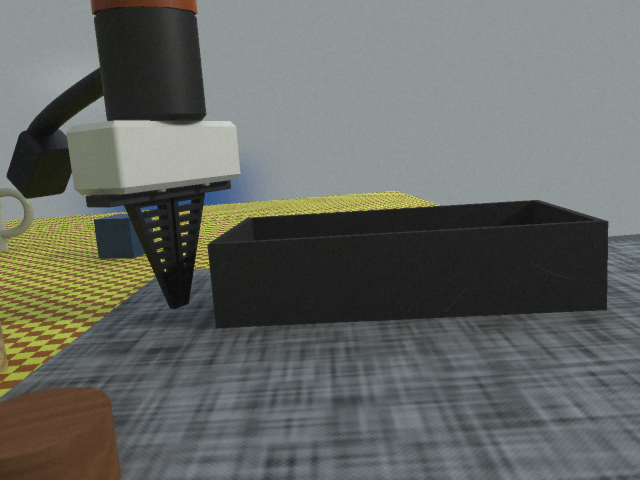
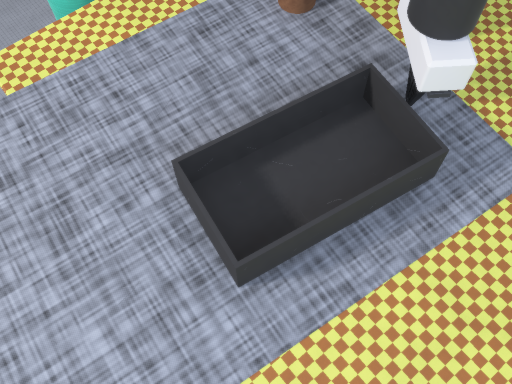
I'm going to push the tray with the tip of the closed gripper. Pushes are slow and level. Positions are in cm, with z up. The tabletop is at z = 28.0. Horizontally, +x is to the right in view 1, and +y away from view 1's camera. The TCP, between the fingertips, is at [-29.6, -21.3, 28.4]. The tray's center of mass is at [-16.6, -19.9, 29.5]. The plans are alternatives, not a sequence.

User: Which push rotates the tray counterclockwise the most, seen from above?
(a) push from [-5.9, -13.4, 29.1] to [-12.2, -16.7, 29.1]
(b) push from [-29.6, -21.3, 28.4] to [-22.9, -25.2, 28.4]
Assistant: (b)

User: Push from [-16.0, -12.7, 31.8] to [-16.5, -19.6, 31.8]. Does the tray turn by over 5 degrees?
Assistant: No

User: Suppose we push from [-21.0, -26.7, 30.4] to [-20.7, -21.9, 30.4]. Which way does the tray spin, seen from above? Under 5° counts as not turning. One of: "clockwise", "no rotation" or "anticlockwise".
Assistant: clockwise

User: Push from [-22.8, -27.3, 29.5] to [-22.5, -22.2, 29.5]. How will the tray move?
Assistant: It slides, and turns clockwise by about 15° (seen from above).

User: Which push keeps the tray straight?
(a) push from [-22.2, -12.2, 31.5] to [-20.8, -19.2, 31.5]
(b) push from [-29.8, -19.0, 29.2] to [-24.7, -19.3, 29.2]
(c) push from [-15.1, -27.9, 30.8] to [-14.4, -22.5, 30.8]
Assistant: (b)

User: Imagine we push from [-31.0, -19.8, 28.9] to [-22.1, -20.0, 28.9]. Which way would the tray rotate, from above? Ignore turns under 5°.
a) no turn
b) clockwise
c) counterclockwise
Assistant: a

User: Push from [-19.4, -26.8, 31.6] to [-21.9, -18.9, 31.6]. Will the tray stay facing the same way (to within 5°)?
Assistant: No

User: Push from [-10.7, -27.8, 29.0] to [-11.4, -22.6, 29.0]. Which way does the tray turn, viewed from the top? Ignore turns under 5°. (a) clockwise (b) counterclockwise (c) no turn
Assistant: b
